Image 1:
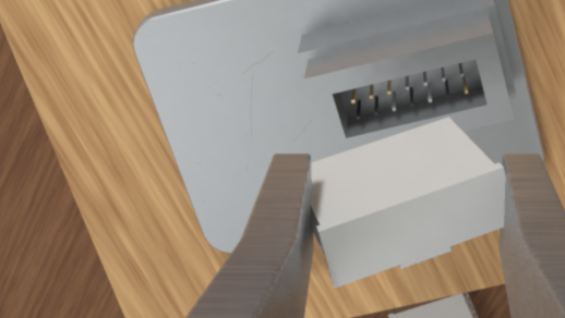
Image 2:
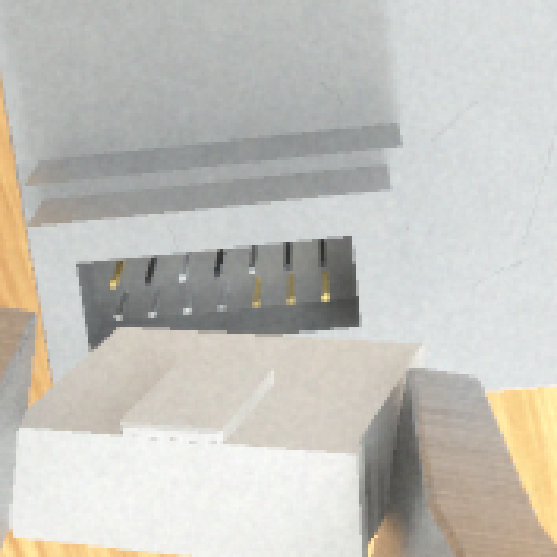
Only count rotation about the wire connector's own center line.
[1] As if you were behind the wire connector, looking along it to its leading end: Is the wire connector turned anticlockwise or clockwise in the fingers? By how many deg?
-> 13° anticlockwise
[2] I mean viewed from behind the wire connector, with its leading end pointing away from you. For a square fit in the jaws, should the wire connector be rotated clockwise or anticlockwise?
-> Clockwise
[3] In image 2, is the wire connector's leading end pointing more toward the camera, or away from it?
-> Away
